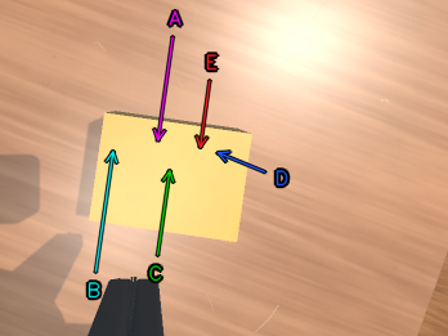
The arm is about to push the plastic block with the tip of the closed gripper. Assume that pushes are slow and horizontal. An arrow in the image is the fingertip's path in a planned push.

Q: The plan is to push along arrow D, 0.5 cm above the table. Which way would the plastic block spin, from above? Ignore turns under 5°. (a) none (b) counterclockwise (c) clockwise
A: b
